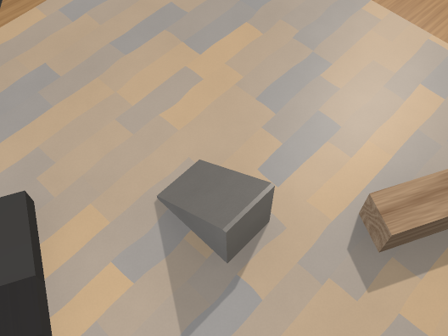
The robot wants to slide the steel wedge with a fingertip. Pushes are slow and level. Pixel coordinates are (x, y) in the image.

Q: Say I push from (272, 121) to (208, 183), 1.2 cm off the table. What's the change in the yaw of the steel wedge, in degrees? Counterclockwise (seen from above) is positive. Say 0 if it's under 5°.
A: 30
